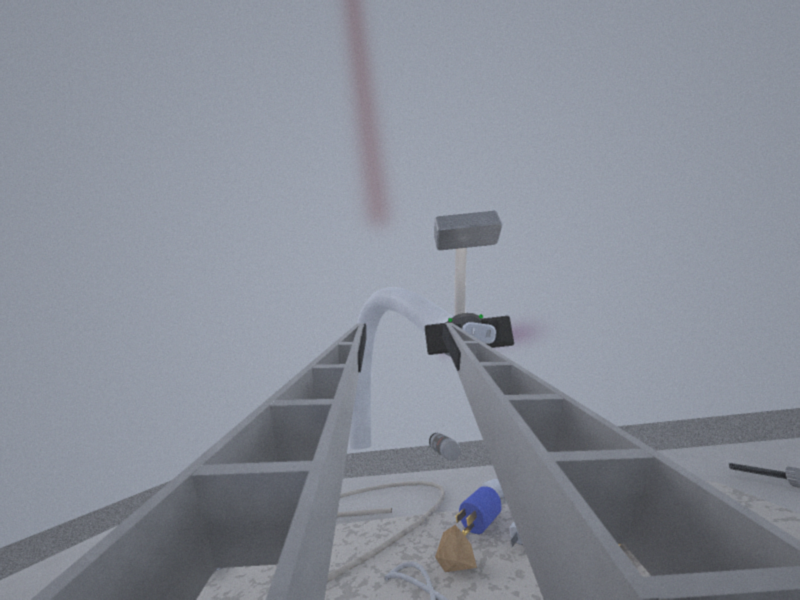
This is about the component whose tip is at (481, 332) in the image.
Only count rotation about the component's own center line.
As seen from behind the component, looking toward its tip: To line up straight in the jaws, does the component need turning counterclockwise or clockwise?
Clockwise

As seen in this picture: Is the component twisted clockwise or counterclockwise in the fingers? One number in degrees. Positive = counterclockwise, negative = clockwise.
-15

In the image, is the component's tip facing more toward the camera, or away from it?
Toward
